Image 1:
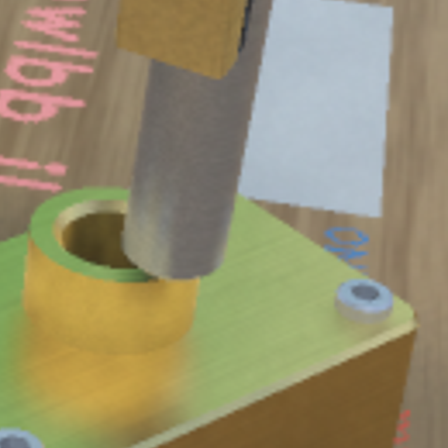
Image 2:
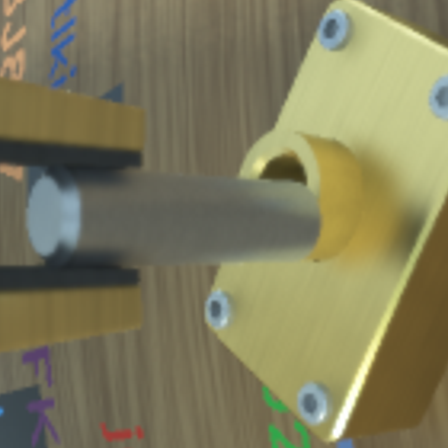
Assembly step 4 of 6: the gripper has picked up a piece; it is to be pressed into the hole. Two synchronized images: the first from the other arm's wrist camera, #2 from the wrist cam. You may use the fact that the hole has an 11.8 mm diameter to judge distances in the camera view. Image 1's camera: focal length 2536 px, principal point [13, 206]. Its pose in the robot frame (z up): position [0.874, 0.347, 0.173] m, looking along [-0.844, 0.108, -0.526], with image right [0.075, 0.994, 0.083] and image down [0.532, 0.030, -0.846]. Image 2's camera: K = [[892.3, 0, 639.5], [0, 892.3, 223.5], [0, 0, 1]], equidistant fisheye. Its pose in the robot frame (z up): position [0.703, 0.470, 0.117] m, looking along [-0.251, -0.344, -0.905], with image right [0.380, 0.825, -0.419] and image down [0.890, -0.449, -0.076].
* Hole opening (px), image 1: [117, 233]
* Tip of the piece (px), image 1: [171, 257]
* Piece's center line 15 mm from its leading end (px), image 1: [192, 138]
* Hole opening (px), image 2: [275, 193]
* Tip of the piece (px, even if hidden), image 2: [299, 221]
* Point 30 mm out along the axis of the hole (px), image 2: [99, 168]
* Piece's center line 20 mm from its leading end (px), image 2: [187, 219]
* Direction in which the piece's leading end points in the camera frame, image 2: [0.38, 0.01, 0.92]
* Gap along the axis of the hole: 1.8 mm
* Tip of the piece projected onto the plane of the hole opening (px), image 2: [308, 222]
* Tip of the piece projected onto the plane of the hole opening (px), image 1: [169, 271]
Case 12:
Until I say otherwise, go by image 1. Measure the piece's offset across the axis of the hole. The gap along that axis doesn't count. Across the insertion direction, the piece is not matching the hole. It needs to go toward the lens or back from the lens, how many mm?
Back from the lens, 6.1 mm.
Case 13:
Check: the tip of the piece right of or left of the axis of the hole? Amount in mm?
6.0 mm right
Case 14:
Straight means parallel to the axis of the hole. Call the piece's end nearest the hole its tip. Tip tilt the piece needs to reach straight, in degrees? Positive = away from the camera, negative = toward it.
-4°
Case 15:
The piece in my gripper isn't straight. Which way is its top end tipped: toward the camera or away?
Toward the camera.
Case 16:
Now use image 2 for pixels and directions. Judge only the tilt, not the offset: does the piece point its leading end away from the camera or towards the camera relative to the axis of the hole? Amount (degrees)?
3 degrees away
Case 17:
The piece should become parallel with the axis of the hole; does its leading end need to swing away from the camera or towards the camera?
Towards
